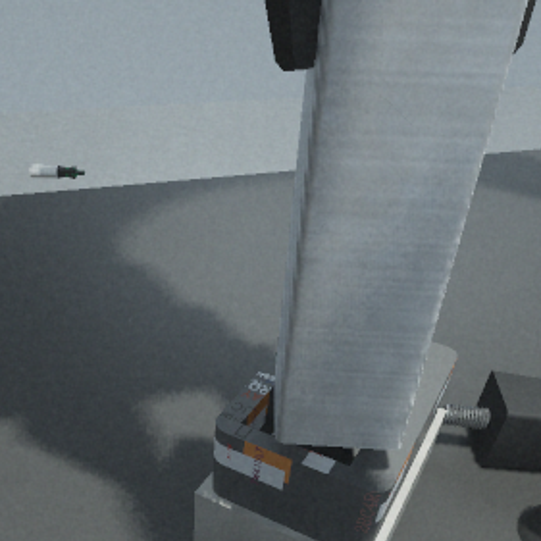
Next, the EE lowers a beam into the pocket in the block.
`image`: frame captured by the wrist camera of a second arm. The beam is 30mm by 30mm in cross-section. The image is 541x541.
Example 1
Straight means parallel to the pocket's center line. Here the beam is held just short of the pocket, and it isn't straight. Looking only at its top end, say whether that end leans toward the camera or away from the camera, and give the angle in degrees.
Away from the camera, 4°

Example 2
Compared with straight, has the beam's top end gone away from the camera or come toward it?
Away

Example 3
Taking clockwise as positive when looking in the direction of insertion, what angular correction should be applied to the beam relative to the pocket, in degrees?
26°

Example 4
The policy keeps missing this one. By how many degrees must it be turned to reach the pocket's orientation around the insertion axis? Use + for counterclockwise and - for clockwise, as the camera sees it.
-26°

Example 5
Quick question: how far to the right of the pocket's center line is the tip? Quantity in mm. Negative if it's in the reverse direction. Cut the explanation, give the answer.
4.1

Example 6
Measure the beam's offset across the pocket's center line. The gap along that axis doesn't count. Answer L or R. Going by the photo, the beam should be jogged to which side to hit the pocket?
L

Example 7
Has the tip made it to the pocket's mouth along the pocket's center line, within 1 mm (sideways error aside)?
No

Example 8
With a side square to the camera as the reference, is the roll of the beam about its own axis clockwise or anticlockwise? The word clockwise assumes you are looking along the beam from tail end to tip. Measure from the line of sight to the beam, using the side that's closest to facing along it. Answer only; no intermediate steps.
Anticlockwise

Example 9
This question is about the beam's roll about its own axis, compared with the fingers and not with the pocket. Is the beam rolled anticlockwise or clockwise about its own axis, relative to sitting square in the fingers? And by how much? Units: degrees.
24° clockwise

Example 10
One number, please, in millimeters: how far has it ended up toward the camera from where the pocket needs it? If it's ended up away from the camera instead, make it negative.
+6.1 mm

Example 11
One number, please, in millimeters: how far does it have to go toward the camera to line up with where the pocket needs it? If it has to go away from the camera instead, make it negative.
-6.1 mm
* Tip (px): x=333, y=410

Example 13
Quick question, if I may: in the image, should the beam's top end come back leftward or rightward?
It should come back 2° rightward.

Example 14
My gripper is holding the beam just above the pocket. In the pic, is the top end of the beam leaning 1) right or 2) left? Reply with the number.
2
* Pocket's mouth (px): x=316, y=412
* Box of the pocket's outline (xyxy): [240, 367, 388, 466]
